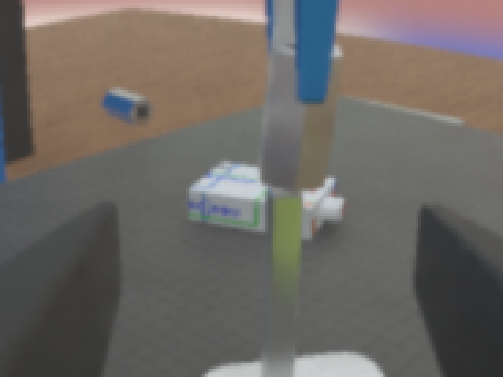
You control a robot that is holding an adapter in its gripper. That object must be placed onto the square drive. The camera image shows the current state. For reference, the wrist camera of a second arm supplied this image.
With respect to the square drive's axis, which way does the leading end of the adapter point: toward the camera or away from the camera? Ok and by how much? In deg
Away, 5°

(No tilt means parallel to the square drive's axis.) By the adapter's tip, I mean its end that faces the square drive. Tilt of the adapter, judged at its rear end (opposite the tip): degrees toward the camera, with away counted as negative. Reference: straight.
5°

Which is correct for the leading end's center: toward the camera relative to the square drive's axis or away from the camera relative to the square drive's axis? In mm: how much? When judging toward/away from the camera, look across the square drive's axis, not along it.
Unclear from this view: probably between 8.0 mm toward and 2.0 mm away. A closer look or another angle would help.

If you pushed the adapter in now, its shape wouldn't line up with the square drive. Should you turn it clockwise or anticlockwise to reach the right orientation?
Turn it clockwise.
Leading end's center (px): [290, 178]
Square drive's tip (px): [284, 190]
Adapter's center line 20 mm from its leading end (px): [298, 115]
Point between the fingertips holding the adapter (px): [295, 88]
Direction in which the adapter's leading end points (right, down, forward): [-0.08, 0.86, 0.50]
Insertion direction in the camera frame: [-0.01, 0.91, 0.42]
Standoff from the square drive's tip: 3.7 mm
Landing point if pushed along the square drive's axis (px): [290, 189]
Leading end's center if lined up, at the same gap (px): [284, 178]
